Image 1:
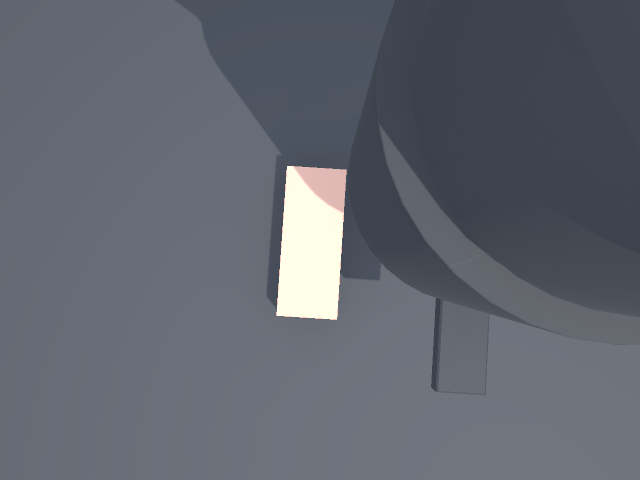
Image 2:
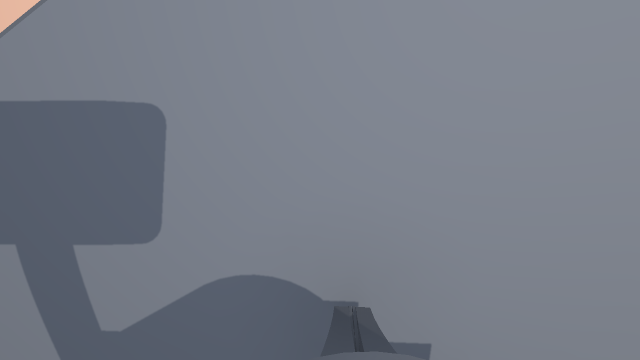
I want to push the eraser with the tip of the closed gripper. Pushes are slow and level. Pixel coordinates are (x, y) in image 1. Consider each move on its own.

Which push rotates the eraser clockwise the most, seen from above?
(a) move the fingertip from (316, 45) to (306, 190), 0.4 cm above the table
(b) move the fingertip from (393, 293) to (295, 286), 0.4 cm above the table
(b)

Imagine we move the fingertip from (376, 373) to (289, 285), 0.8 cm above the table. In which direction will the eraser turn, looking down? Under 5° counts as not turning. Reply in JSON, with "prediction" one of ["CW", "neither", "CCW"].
{"prediction": "CW"}

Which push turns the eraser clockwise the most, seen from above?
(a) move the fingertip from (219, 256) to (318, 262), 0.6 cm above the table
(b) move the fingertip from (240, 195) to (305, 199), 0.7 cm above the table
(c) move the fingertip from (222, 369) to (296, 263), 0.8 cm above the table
(b)

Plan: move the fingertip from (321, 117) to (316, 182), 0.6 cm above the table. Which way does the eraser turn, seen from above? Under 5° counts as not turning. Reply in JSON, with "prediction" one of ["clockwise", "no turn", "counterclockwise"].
{"prediction": "no turn"}

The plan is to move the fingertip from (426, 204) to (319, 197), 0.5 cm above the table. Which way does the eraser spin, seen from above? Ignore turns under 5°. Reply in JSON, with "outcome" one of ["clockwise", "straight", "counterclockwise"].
{"outcome": "counterclockwise"}

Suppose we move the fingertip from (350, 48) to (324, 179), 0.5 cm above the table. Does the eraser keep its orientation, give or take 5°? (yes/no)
yes

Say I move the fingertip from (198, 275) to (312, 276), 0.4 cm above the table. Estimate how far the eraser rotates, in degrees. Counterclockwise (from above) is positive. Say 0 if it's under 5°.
28

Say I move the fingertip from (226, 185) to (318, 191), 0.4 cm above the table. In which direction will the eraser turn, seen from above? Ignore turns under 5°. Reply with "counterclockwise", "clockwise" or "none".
clockwise

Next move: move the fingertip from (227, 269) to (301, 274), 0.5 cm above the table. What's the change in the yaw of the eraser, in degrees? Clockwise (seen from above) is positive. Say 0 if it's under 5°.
-21

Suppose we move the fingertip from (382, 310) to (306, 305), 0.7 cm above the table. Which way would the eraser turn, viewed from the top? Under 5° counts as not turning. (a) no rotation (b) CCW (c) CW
c

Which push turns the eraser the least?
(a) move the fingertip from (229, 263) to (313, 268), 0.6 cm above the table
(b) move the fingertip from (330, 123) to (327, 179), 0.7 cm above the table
(b)

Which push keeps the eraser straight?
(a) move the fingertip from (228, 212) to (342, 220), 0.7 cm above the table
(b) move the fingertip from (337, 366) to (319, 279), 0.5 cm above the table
(b)
